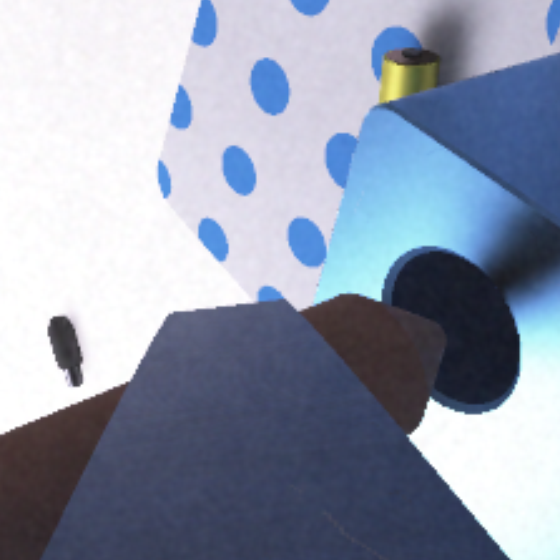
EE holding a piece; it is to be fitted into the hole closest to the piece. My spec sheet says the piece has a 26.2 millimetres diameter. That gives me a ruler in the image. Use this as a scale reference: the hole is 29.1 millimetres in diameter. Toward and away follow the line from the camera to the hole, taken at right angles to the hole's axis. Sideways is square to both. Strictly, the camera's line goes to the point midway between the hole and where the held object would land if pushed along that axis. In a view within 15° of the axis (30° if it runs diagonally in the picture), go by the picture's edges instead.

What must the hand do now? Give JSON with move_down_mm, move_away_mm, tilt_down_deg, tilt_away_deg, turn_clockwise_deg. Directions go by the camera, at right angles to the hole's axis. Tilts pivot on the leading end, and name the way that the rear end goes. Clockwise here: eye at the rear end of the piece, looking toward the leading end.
{"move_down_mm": 0.2, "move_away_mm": 0.1, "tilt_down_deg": 0, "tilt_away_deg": 0, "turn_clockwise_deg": 0}

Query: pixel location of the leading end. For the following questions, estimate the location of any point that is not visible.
(433, 335)

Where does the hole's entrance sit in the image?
(445, 331)

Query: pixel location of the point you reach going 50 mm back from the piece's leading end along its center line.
(200, 445)

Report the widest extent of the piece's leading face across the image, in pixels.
33 px

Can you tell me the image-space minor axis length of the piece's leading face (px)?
22 px

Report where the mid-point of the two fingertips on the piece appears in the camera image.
(239, 411)

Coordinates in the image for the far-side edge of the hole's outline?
(398, 353)

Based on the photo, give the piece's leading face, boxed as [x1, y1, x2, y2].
[421, 320, 446, 350]

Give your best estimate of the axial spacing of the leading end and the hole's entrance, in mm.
3.0 mm

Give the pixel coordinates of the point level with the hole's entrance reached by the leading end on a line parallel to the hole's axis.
(445, 330)

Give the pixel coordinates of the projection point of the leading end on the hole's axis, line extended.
(433, 336)
